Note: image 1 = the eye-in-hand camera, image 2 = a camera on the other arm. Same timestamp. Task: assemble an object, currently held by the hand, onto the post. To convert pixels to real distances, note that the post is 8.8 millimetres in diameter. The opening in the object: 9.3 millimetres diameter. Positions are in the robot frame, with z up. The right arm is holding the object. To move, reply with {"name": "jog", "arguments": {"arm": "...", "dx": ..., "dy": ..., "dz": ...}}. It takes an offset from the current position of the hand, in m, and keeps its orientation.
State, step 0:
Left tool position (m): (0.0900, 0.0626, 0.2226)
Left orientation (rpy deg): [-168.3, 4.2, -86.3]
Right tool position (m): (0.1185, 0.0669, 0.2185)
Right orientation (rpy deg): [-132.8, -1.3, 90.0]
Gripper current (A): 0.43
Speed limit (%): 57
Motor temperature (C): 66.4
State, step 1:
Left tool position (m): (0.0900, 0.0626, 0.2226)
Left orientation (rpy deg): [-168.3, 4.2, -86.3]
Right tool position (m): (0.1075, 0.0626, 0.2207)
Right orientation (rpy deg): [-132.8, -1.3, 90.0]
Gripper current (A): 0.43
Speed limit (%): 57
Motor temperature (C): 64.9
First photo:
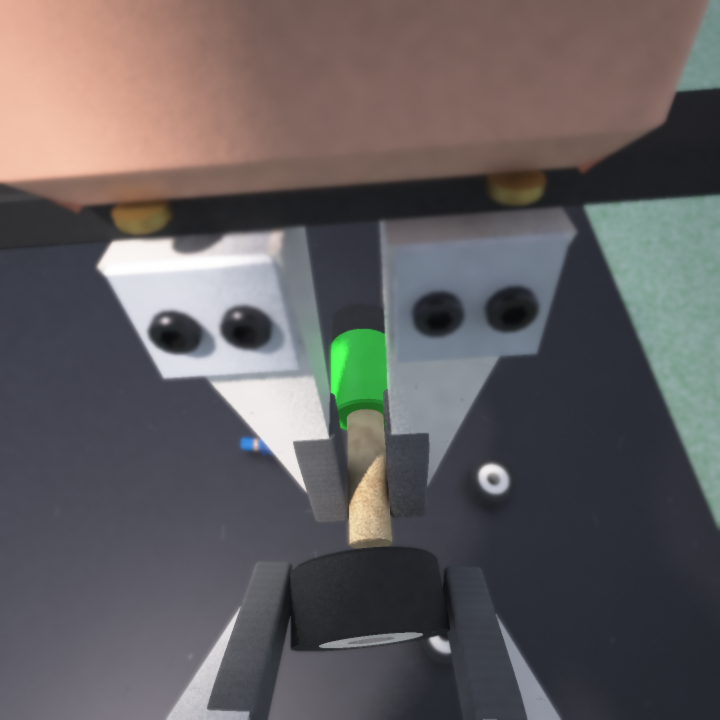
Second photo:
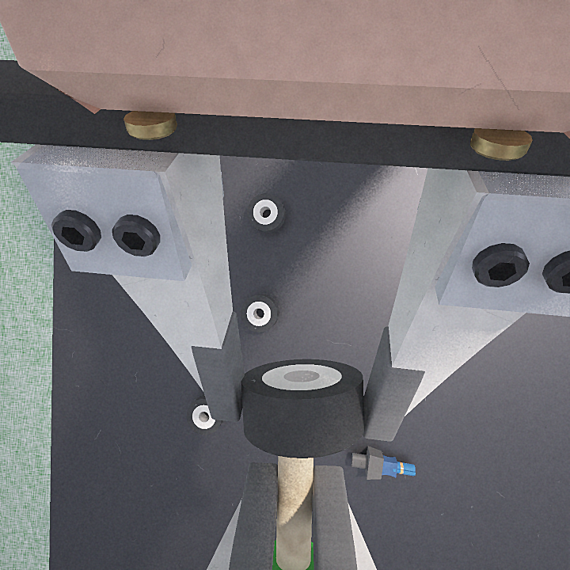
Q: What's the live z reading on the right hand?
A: 0.2207 m
